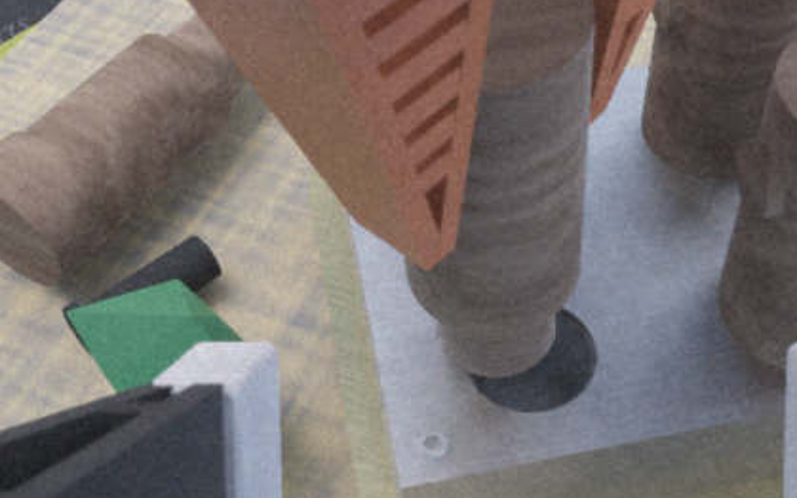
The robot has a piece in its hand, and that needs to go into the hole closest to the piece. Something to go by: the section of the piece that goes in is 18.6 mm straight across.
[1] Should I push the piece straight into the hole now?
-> No. Swing the piece's upper end 2 deg to the right and 3 deg further from the camera, pivoting on its bottom. Move the piece 5 mm to the right and 4 mm nearer to the camera. Then push it straight in.
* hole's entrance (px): [530, 354]
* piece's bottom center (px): [496, 328]
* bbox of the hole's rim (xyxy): [467, 303, 592, 408]
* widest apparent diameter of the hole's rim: 125 px
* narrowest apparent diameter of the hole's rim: 104 px
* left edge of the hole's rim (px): [467, 350]
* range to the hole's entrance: 18.3 cm
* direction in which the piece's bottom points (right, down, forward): [0.00, 0.63, 0.78]
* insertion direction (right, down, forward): [-0.04, 0.67, 0.75]
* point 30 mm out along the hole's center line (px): [538, 229]
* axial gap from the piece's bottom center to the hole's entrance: 1 mm
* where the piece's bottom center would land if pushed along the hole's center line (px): [496, 333]
